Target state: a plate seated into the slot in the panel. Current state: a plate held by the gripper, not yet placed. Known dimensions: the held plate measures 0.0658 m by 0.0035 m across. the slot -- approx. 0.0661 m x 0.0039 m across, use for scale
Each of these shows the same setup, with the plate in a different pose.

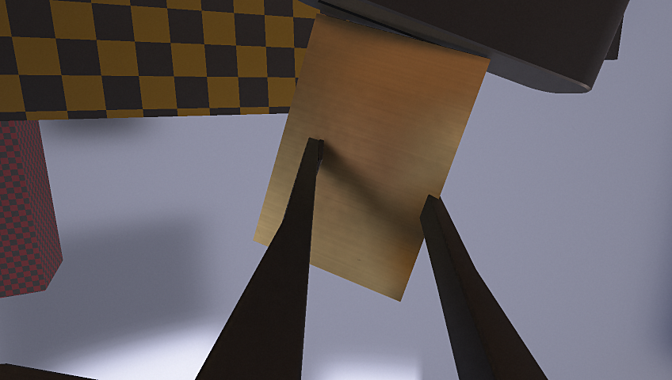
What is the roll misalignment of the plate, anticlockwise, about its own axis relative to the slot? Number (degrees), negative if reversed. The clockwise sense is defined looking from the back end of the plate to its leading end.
23

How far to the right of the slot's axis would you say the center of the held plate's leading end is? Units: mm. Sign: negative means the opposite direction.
-2

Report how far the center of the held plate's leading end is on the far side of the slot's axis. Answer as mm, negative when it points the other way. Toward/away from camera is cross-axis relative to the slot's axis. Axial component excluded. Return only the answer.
2

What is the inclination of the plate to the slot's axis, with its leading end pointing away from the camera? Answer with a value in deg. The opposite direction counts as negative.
-1

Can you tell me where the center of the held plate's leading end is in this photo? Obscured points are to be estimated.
[400, 35]

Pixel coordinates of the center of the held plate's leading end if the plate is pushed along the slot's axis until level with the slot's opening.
[400, 33]

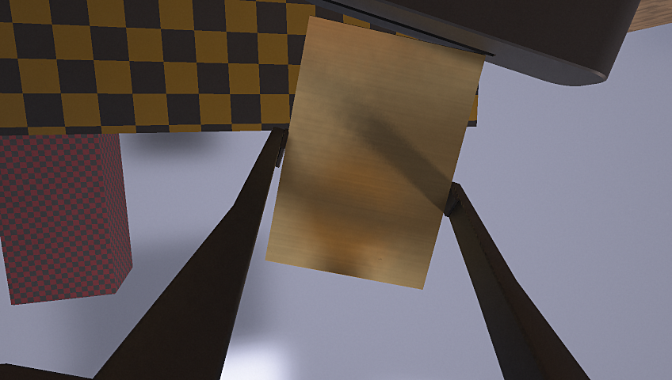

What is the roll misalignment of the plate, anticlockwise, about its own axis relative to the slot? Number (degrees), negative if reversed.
-3

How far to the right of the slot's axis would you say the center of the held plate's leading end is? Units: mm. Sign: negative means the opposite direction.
-2

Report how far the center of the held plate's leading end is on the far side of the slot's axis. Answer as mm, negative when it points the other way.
2

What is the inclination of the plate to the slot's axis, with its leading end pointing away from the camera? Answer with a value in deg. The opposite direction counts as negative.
-1

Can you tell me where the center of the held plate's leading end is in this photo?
[398, 36]

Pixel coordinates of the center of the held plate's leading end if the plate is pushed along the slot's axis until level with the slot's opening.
[401, 26]

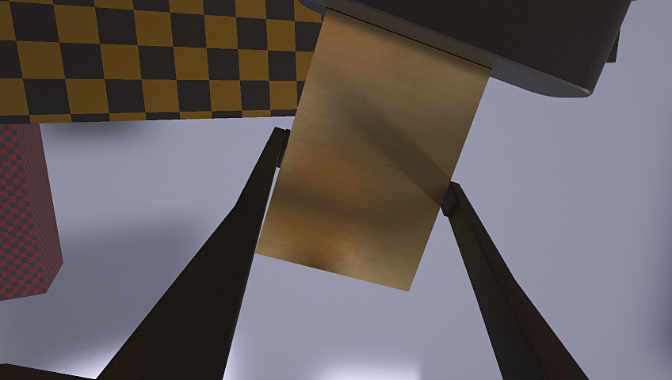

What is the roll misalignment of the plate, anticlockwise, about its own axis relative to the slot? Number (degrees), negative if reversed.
0

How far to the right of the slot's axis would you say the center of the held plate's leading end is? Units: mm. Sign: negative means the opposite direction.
0

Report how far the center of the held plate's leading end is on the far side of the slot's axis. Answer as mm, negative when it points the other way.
0

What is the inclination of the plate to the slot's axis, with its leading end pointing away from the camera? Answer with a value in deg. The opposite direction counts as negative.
0

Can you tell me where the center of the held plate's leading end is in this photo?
[411, 40]

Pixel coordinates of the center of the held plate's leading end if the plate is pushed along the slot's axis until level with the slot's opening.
[411, 39]

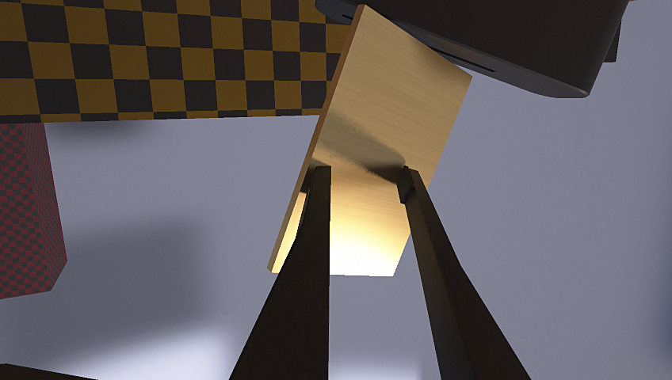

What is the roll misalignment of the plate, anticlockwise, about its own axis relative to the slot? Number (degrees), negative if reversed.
-31

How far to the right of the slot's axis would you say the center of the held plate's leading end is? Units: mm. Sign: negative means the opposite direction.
1

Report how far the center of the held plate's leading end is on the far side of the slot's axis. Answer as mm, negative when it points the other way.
-10

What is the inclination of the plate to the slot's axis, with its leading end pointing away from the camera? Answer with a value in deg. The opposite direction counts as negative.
2

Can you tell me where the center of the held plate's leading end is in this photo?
[423, 45]

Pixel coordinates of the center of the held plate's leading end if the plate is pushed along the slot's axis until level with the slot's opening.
[425, 39]
